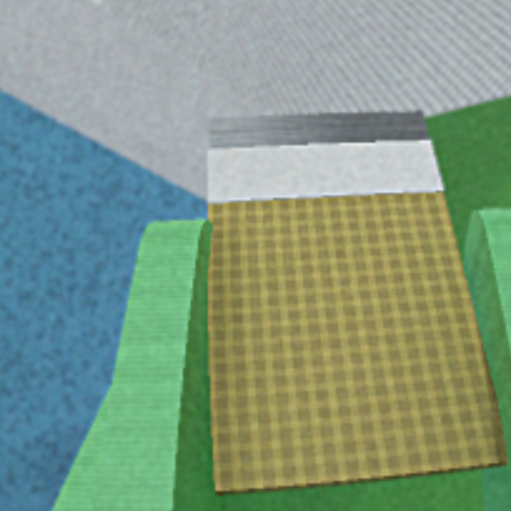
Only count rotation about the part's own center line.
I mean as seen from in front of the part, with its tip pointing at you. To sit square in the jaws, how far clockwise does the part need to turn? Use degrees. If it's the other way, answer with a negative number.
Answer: +4

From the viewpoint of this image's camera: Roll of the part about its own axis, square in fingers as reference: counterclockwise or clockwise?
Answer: Clockwise

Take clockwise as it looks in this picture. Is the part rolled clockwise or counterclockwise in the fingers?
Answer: Clockwise
